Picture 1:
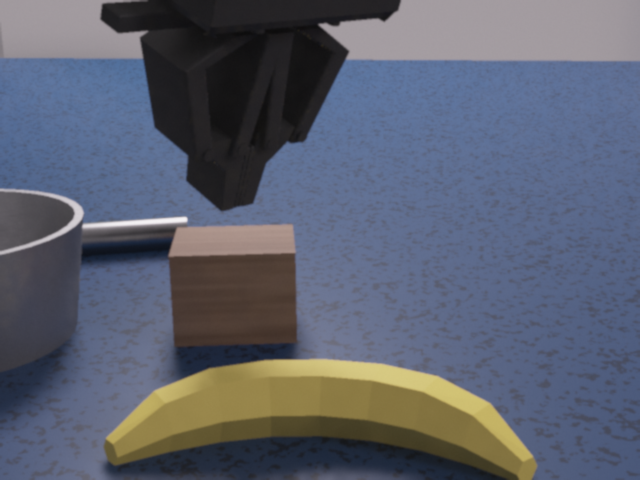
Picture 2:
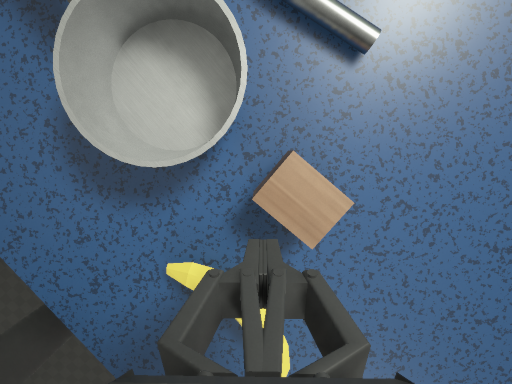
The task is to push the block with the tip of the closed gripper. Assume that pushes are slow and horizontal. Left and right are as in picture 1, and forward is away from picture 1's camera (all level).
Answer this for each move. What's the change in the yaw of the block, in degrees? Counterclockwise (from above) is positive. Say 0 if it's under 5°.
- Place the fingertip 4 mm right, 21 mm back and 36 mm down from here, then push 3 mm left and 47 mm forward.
0
